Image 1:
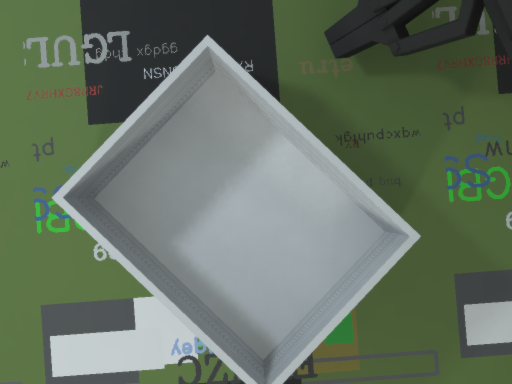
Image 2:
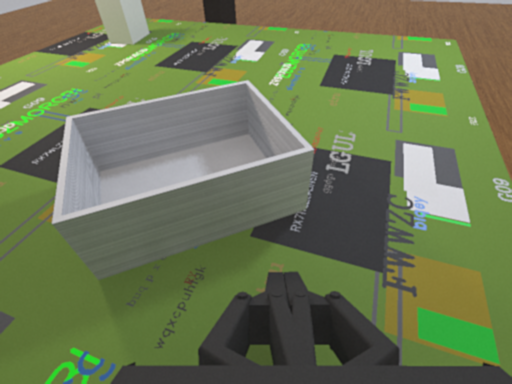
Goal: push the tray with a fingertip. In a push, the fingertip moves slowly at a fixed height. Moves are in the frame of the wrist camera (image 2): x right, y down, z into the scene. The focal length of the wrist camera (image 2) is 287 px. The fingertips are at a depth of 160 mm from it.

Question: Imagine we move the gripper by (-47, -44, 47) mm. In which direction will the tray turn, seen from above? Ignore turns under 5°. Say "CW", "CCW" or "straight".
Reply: straight
